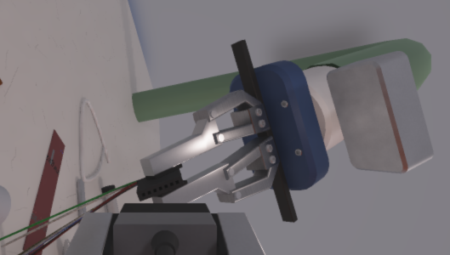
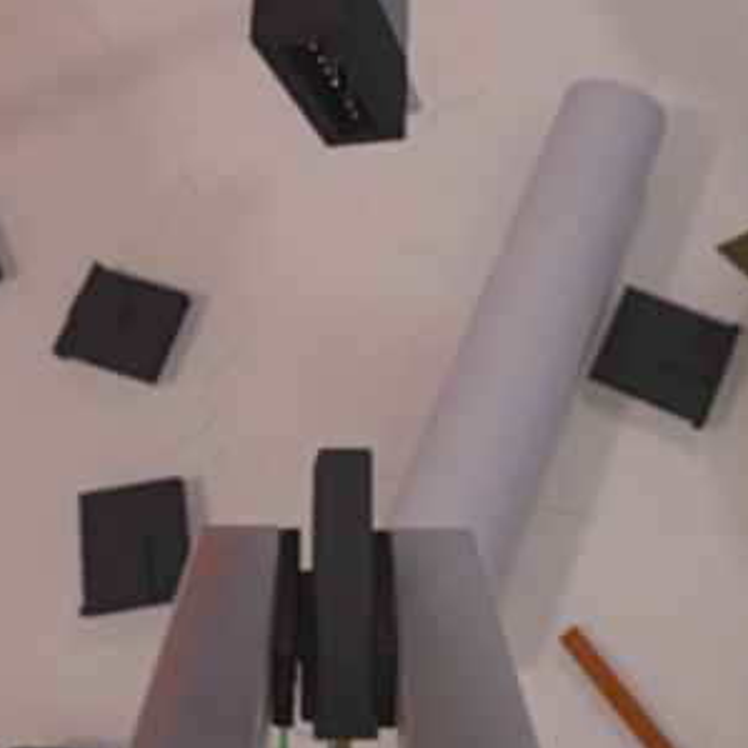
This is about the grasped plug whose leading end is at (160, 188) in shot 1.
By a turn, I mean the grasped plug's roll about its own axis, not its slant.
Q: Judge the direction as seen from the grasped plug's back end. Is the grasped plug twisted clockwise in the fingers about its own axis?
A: yes

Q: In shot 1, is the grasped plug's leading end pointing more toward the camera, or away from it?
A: toward

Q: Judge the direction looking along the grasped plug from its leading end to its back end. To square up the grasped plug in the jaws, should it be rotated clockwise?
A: yes
